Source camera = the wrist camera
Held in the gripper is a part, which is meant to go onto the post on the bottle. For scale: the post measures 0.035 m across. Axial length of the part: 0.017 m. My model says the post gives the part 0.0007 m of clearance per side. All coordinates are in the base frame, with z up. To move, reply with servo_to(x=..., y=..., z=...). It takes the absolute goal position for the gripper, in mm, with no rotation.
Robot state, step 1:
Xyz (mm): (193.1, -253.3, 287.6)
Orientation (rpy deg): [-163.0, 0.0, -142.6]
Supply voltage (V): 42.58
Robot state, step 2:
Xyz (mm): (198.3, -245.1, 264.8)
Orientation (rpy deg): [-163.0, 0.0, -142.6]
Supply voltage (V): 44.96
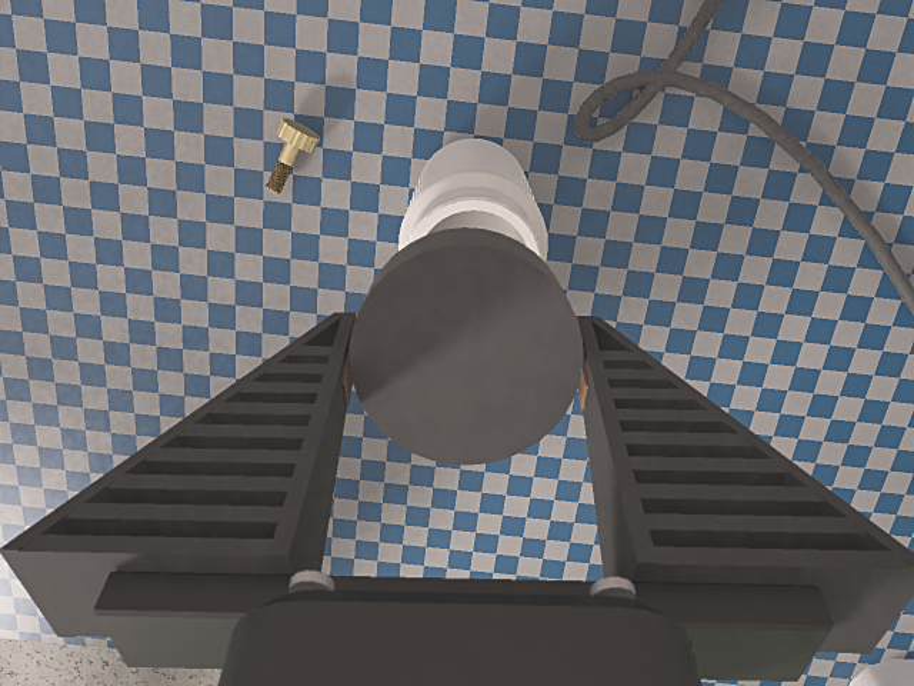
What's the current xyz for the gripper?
(198.3, -245.1, 264.8)
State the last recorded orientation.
[-163.0, 0.0, -142.6]
